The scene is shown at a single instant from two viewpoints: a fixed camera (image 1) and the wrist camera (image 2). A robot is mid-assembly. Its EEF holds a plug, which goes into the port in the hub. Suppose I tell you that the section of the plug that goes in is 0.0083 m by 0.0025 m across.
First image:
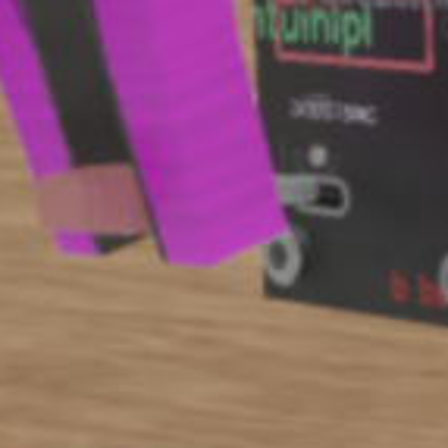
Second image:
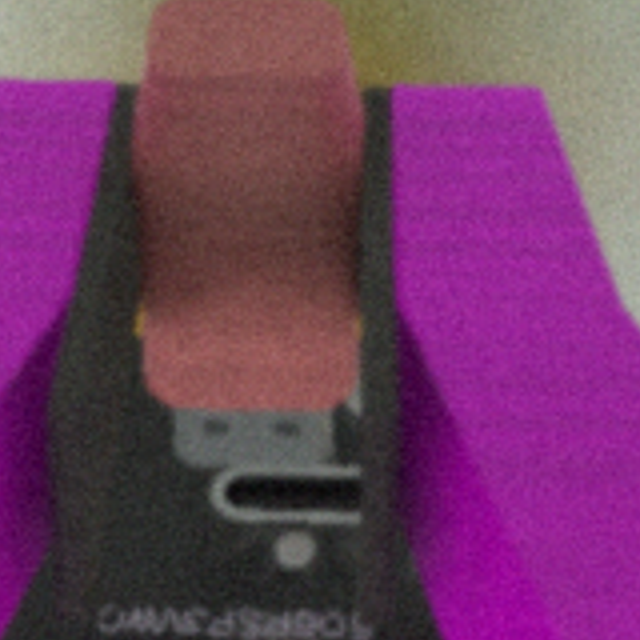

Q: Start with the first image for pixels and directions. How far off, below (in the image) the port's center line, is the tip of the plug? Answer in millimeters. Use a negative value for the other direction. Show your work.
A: Leading end at (296, 188), port at (320, 195)
Gap along the axis ≈ 4.8 mm
Pushed straight in, it lands at (332, 184)
Its miss has a component of 9.4 px toward the top of the picture
Scale that way ≈ 9.38 px/mm
Offset = 9.4 / 9.38 = 1.0 mm
Answer: -1.0
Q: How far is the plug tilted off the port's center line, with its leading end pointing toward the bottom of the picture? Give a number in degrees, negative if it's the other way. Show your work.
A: Leading end at (296, 188)
20 mm back along its center line: (136, 198)
If it were straight, that would be at (141, 208)
The difference has a component of 10.8 px toward the top of the picture
At about 9.64 px/mm, that's 10.8 / 9.64 = 1.1 mm
Its rear end leans asin(1.1 / 20) = 3° that way, so its leading end points toward the bottom of the picture
Answer: 3
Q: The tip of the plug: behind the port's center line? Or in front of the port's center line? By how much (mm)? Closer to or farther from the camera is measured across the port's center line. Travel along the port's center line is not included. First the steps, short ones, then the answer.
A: The first image: leading end at (296, 188), port at (320, 195)
The second image: leading end at (254, 451), port at (300, 493)
Let g be the gap along the axis, d the offset away from the first image's camera, and s the offset downward in the first image
s ≈ -1.0 mm
In the first image it looks 2.4 mm out along the axis: 0.8 g + 0.6 d = 2.4
In the second image it looks -2.4 mm across the axis (right is positive): 1.0 d - 0.05 s = -2.4
Solving: g = 4.8 mm, d = -2.4 mm
Answer: In front, 2.4 mm
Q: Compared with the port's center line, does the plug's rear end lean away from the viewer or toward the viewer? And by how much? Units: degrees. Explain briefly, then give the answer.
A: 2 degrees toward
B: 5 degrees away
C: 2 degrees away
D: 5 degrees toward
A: If it were straight, the plug would be seen about 54° from end-on
It's seen about 56° from end-on
Its rear end leans 56 - 54 = 2° away from the viewer, so its leading end points toward the viewer
Answer: C
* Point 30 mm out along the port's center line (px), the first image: (87, 225)
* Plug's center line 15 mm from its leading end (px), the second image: (250, 254)
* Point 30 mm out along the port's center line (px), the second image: (277, 64)
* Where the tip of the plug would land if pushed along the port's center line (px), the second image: (258, 511)
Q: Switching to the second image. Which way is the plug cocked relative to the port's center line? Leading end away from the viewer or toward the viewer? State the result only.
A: Away
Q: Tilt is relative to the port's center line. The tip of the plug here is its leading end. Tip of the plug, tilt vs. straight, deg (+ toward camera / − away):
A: -3°
